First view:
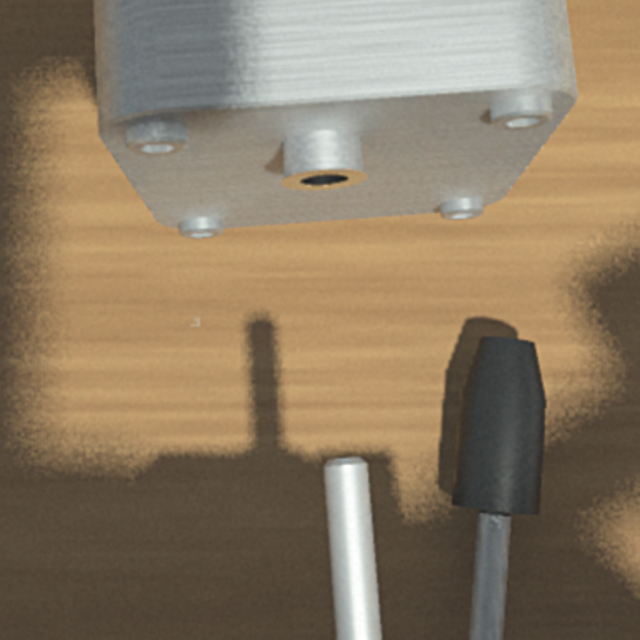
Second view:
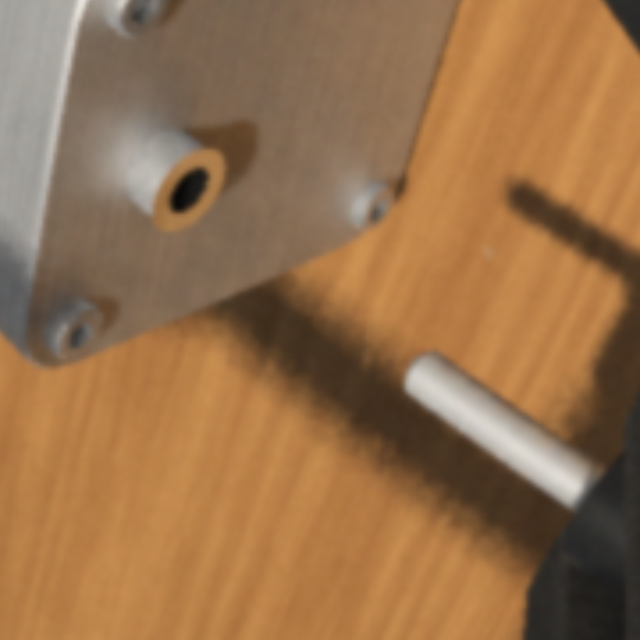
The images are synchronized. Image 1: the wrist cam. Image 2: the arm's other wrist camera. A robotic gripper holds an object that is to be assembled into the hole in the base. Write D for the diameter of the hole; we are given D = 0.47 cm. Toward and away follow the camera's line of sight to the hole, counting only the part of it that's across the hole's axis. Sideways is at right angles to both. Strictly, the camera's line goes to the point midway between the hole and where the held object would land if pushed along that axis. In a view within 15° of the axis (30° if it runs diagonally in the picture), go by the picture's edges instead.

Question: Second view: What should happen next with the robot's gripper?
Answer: It's lined up and straight, so slide it straight in.
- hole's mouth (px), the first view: [324, 179]
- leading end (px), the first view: [344, 458]
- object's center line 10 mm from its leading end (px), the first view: [353, 573]
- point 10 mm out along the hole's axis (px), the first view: [332, 282]
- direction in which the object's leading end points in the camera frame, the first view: [-0.07, -0.97, 0.23]
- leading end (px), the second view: [417, 367]
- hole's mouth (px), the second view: [188, 190]
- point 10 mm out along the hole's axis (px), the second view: [270, 254]
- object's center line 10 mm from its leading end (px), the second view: [518, 439]
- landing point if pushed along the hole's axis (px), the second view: [186, 192]
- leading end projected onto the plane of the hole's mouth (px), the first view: [322, 179]
